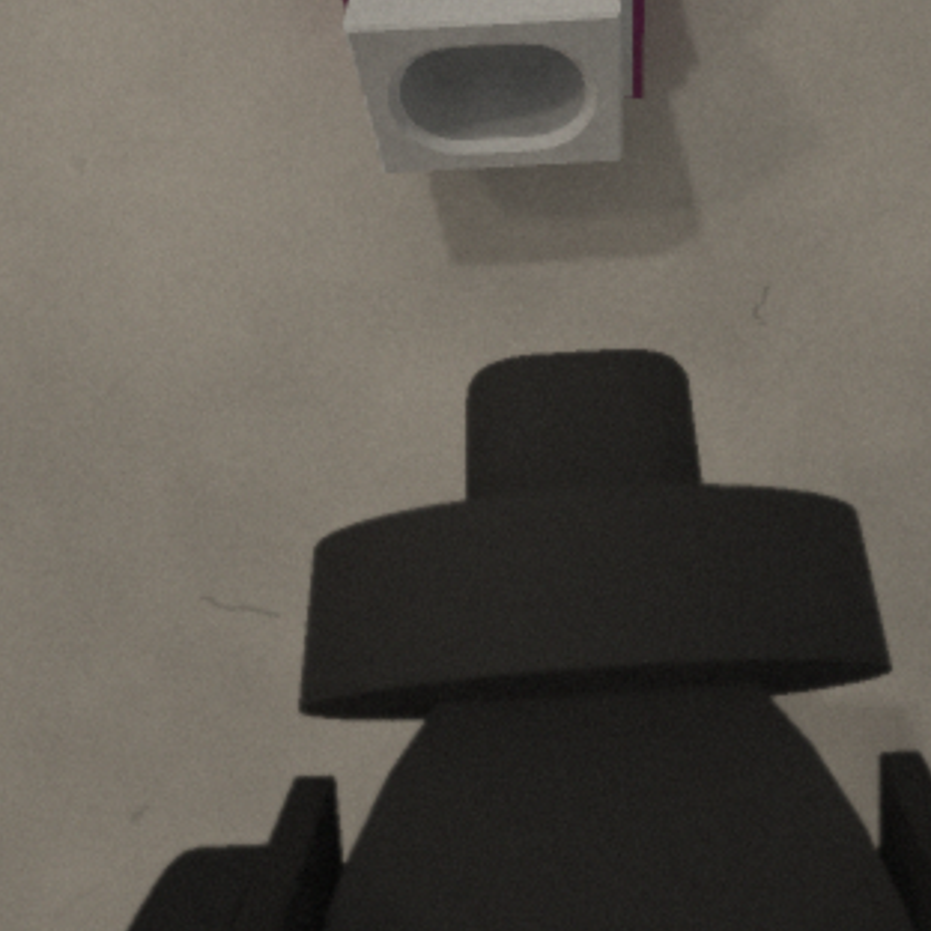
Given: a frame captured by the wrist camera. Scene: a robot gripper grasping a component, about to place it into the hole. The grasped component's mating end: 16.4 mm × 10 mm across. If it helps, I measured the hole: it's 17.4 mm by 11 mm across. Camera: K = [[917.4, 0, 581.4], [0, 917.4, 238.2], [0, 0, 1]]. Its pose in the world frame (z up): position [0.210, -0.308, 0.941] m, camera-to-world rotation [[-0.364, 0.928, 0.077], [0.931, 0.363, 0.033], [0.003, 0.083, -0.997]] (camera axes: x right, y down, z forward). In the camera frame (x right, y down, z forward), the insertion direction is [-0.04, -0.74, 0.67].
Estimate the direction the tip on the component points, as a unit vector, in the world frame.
[-0.71, -0.34, -0.61]

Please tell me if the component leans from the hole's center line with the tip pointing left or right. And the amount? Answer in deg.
Left, 2°

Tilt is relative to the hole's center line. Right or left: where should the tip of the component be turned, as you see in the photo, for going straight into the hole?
right

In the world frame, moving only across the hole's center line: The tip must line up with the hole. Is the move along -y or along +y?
-y

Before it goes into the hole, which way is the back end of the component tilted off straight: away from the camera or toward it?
The back end is tilted 9° away from the camera.

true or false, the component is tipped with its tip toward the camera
true

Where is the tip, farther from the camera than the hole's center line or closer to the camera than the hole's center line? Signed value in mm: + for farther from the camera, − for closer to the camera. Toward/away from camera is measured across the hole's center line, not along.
2.5
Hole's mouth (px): (492, 101)
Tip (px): (577, 379)
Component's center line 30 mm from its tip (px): (607, 870)
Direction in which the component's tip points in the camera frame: [-0.06, -0.84, 0.55]
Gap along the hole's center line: 29.0 mm
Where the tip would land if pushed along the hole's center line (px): (566, 122)
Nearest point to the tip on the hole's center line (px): (482, 361)
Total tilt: 9°
